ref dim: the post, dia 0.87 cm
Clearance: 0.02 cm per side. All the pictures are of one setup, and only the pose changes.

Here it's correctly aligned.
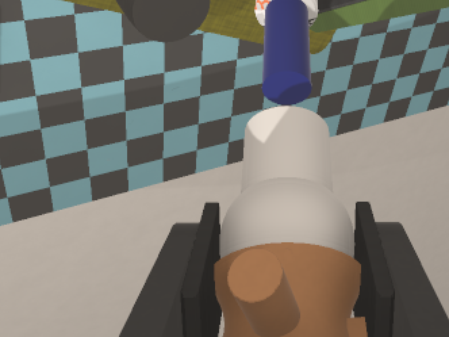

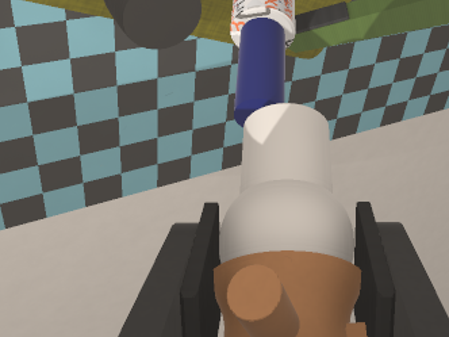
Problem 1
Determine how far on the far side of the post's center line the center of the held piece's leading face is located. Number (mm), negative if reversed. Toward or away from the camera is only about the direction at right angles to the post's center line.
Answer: -2.6
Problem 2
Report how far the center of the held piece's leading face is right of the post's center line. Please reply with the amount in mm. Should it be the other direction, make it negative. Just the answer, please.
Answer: 4.5
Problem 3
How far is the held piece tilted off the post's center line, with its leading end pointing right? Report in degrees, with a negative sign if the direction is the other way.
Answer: 0
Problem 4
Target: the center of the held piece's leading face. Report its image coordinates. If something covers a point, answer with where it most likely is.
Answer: (286, 128)
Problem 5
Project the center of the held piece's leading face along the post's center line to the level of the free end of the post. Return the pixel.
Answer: (286, 106)
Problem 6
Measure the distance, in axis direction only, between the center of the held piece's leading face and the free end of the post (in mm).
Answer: 4.7 mm

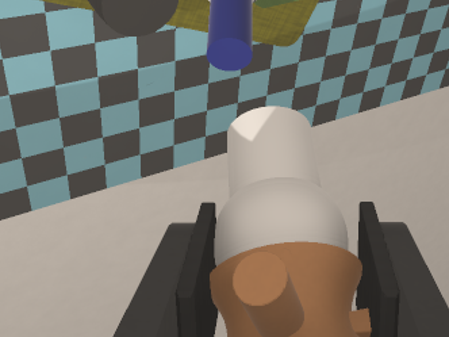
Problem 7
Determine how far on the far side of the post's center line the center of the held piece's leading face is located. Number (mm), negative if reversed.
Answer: -2.1
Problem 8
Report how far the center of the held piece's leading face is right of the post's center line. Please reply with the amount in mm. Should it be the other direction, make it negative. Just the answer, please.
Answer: 7.0
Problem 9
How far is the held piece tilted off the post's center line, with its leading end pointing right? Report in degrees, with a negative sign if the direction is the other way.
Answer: -3
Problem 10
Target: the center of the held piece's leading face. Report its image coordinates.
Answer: (269, 132)
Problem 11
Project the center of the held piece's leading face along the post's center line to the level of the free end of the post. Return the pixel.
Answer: (266, 46)
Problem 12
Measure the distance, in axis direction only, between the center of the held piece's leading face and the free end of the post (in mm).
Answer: 20.7 mm

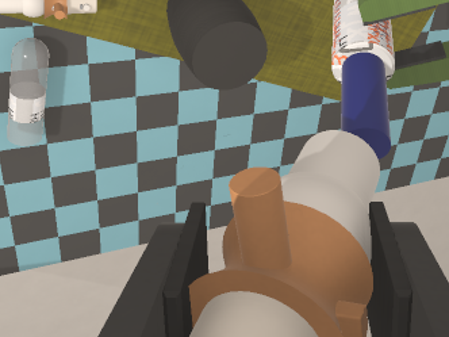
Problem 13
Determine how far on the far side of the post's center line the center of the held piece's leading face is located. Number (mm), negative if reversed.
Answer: 0.2
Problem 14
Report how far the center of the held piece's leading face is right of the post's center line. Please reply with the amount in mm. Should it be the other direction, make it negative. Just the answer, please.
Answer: -4.4
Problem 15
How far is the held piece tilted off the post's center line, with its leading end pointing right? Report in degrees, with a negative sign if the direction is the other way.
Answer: 13
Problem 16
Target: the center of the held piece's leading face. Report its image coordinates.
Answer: (340, 164)
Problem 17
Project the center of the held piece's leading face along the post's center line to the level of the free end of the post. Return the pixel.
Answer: (340, 146)
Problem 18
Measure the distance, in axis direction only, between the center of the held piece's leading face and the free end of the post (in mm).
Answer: 4.3 mm

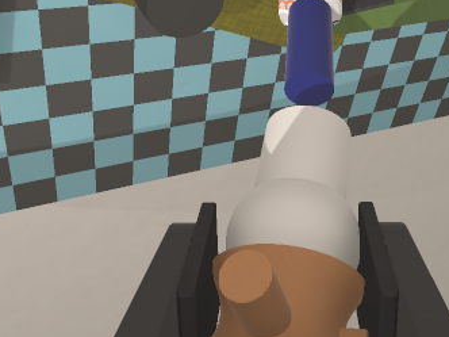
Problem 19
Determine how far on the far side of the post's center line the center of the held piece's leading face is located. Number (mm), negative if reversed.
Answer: 0.0
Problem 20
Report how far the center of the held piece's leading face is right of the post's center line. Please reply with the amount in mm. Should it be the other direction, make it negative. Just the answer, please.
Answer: 0.0
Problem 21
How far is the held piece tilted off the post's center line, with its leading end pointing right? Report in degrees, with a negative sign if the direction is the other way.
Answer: 6
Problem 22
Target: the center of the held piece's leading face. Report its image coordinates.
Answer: (308, 131)
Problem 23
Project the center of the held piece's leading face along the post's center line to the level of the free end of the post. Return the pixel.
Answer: (309, 89)
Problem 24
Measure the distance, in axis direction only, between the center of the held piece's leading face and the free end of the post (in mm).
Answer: 9.3 mm

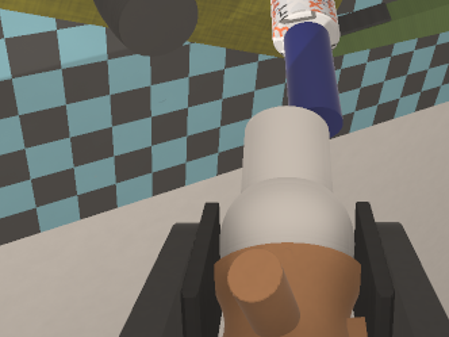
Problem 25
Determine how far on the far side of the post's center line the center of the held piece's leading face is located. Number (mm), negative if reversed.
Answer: 0.7
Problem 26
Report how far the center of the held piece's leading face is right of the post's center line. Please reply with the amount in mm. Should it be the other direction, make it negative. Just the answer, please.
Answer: -5.0
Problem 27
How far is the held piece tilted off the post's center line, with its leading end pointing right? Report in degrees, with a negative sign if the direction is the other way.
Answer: 3
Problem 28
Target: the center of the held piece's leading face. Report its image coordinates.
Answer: (286, 132)
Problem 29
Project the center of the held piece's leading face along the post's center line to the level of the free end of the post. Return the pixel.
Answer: (286, 130)
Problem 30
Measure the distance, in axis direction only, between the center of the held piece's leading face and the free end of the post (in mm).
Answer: 0.5 mm

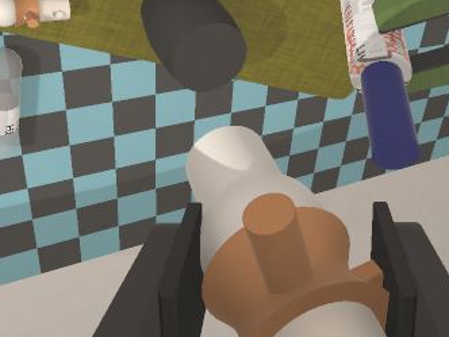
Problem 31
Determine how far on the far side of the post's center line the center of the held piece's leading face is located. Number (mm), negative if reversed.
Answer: -6.0
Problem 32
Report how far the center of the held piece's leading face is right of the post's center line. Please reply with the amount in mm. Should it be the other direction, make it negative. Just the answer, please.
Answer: -29.6
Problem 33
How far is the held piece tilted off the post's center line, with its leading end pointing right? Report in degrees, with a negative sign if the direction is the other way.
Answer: -22
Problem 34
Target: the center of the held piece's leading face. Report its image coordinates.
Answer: (225, 159)
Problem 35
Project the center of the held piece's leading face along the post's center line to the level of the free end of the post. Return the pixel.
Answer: (227, 138)
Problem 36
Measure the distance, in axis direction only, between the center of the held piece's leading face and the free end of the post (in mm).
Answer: 4.7 mm

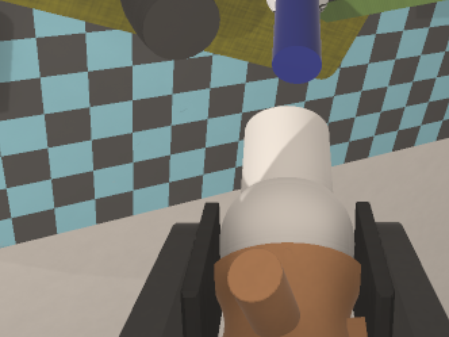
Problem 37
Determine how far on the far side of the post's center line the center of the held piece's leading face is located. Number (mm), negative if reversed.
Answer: 4.2
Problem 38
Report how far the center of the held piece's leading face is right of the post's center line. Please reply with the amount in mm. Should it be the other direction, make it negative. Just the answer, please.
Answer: -1.5
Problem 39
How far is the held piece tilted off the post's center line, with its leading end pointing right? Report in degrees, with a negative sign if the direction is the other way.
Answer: -1
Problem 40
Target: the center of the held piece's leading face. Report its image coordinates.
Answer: (286, 132)
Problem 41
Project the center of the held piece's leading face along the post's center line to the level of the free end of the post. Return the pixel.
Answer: (288, 83)
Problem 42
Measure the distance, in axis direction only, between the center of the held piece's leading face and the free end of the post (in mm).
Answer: 12.0 mm
